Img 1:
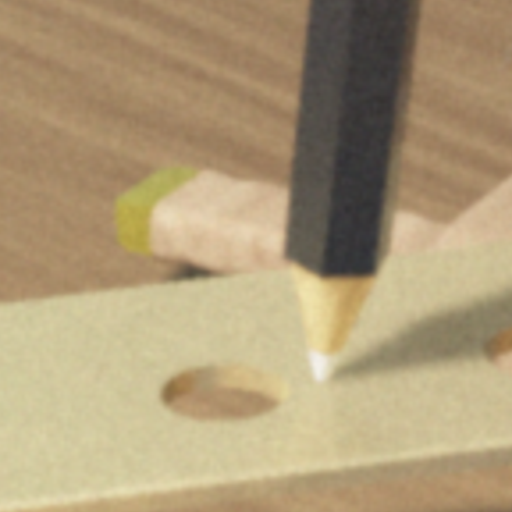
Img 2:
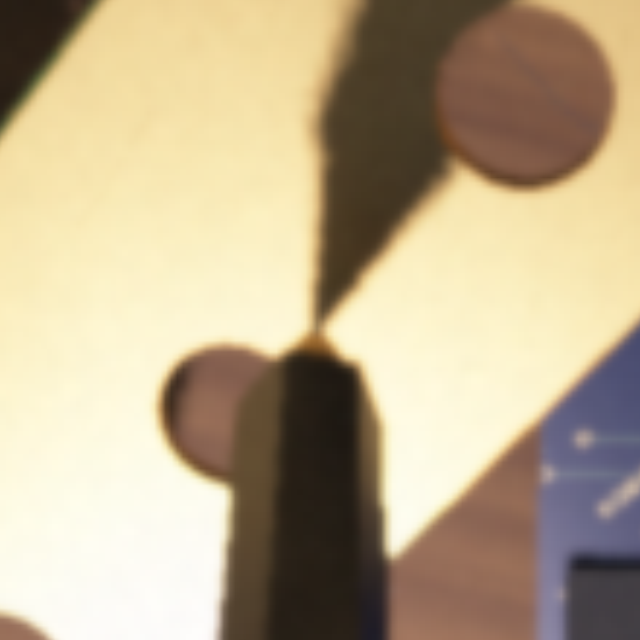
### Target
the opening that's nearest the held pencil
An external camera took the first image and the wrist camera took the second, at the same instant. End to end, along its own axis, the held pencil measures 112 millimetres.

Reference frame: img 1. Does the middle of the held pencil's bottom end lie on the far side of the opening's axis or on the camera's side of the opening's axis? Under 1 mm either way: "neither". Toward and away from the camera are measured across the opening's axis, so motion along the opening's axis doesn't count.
far side

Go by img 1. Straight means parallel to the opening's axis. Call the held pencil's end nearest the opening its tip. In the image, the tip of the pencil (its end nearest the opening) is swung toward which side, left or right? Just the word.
left

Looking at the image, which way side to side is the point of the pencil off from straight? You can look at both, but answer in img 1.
Left

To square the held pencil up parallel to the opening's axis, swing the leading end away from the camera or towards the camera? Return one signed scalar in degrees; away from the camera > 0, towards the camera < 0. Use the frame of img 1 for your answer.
-3

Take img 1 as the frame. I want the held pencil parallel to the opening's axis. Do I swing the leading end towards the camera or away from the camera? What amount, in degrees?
towards, 3 deg

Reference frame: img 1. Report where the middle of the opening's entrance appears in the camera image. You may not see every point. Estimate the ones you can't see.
x=223, y=392

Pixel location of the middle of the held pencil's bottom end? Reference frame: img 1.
x=322, y=377

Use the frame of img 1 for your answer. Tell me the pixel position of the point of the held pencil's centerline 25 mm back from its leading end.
x=355, y=86

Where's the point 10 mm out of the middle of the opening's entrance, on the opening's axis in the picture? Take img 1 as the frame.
x=219, y=275

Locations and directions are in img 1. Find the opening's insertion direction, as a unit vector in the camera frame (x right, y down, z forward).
[0.08, 0.88, 0.47]

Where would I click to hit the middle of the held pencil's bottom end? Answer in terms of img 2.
x=315, y=332

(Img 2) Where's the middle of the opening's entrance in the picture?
x=234, y=418

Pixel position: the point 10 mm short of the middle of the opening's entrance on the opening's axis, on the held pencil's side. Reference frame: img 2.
x=205, y=499

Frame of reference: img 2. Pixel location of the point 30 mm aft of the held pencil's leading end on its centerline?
x=304, y=592

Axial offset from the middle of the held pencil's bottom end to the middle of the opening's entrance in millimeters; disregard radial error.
0 mm

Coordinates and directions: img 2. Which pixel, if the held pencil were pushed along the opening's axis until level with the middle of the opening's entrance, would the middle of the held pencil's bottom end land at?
x=316, y=331

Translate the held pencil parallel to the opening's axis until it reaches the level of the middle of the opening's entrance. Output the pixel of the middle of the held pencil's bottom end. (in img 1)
x=322, y=380

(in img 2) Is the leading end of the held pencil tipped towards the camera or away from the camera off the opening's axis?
away

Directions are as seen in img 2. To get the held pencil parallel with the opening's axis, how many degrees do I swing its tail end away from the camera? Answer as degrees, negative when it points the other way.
+4
